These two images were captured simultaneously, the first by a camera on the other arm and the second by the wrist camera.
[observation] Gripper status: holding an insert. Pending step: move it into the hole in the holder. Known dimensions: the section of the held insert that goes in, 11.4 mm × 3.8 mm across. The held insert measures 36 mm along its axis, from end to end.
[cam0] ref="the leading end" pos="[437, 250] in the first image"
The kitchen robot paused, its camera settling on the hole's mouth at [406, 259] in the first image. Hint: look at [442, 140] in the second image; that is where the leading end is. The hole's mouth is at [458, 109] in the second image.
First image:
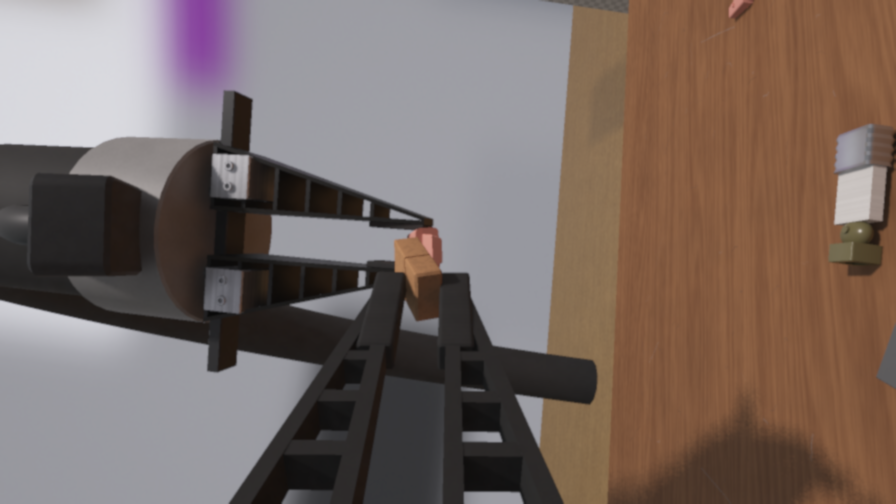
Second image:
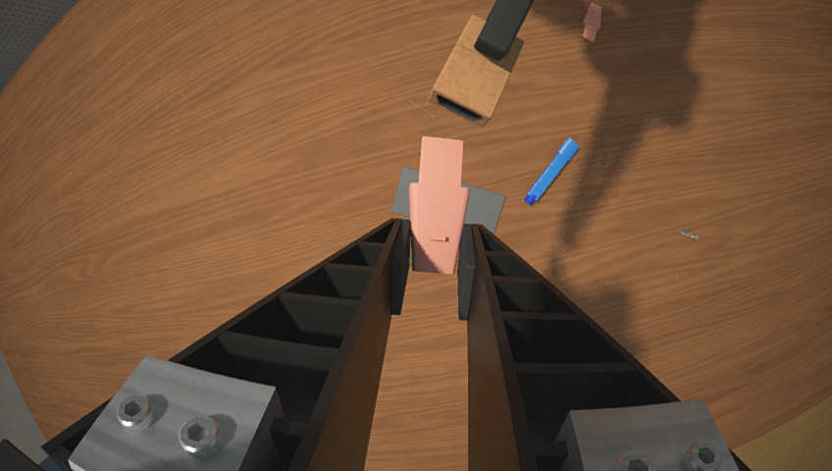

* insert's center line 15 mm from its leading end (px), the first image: [426, 248]
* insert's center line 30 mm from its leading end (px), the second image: [434, 250]
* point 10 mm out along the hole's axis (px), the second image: [442, 143]
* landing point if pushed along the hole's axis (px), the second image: [449, 126]
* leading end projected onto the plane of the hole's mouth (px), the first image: [441, 256]
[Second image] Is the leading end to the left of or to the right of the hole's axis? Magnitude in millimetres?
left, 0.3 mm
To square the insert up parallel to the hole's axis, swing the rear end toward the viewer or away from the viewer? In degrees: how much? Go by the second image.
toward, 2°
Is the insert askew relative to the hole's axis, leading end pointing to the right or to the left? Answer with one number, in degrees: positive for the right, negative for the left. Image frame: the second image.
-21
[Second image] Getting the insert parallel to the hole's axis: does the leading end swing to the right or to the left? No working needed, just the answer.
right
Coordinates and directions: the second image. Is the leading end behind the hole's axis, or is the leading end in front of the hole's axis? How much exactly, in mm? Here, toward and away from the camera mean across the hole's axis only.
behind, 12.2 mm
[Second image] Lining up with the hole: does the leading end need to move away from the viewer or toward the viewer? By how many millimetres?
toward, 12.2 mm
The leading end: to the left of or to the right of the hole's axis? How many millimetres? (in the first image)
right, 12.2 mm
